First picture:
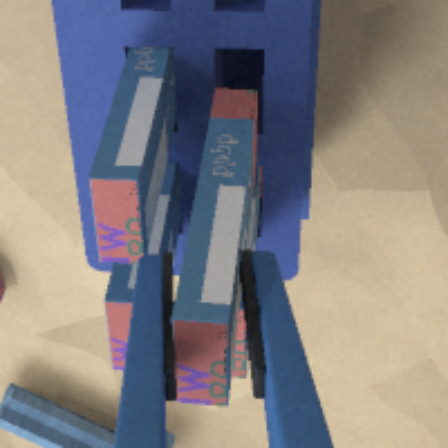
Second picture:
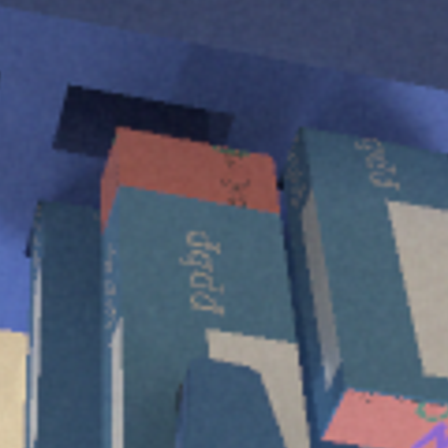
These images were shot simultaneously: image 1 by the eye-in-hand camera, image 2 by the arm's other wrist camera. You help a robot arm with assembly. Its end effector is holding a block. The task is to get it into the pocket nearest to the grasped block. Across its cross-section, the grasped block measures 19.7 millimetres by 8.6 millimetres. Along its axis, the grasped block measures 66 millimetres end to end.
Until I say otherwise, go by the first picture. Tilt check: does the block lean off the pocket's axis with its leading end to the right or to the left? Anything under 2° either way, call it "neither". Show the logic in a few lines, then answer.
Leading end at (236, 128)
50 mm back along its center line: (211, 294)
If it were straight, that would be at (216, 294)
The difference has a component of 5.2 px to the left
At about 5.91 px/mm, that's 5.2 / 5.91 = 0.9 mm
Its back end leans asin(0.9 / 50) = 1° that way, so its leading end points to the right
So: neither
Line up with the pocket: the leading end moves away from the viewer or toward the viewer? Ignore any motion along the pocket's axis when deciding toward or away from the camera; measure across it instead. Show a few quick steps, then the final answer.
The first picture: leading end at (236, 128), pocket at (238, 92)
The second picture: leading end at (186, 167), pocket at (142, 132)
Let g be the gap along the axis, d the offset away from the first picture's camera, and s the offset to the right in the first picture
s ≈ 0.3 mm
In the first picture it looks 7.5 mm out along the axis: 0.54 g + 0.84 d = 7.5
In the second picture it looks 5.3 mm across the axis (right is positive): 0.93 d + 0.37 s = 5.3
Solving: g = 5.2 mm, d = 5.6 mm
So: Toward
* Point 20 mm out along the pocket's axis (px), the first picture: (232, 147)
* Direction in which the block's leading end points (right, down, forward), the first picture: [0.15, -0.61, 0.78]
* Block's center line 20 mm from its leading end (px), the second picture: (193, 278)
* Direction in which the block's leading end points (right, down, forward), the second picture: [-0.01, -0.70, 0.71]
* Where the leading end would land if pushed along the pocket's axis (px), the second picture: (184, 141)
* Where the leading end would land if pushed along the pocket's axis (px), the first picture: (237, 114)
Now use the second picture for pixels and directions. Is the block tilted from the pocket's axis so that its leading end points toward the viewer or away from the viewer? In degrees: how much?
1° toward
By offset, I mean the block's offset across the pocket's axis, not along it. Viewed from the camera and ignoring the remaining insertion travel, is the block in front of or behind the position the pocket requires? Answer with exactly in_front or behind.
behind
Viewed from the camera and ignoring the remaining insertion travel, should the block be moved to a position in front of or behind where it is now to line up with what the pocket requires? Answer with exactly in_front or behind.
in_front
